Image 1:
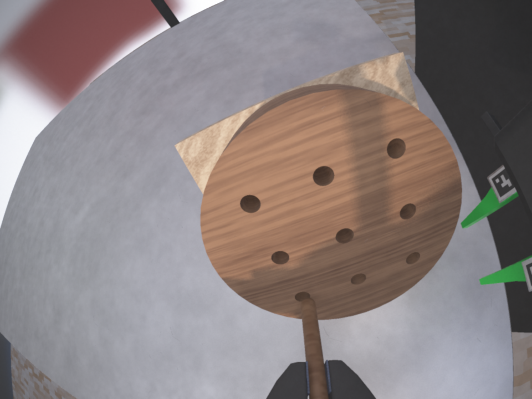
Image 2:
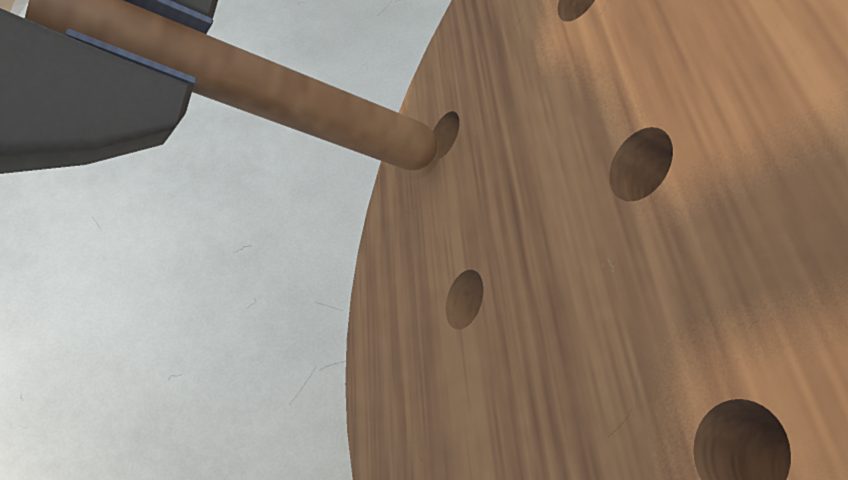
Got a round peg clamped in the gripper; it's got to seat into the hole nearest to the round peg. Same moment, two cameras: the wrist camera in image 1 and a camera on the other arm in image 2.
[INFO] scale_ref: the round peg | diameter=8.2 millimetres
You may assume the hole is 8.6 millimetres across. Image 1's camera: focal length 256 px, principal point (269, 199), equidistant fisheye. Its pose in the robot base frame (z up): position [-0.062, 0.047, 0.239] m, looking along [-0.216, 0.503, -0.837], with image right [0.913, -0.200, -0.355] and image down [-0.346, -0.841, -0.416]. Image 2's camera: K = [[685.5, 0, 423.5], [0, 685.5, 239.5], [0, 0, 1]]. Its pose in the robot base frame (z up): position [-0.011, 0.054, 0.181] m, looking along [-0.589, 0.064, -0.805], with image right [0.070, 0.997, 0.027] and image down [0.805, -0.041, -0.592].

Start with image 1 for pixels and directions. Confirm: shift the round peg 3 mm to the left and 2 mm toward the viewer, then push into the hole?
Yes. It's already straight, so go ahead.

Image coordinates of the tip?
(307, 299)

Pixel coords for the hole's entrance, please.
(302, 296)

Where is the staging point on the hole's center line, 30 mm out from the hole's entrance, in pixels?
(306, 343)

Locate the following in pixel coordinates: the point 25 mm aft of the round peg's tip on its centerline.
(312, 338)

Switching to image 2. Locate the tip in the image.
(432, 153)

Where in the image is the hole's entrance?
(443, 135)

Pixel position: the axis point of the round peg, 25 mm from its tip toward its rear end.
(293, 99)

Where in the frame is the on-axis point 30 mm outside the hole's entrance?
(276, 60)

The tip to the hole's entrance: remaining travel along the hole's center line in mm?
0 mm

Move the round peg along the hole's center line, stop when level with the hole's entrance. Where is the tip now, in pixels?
(434, 154)

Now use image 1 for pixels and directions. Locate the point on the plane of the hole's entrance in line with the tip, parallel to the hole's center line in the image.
(307, 299)
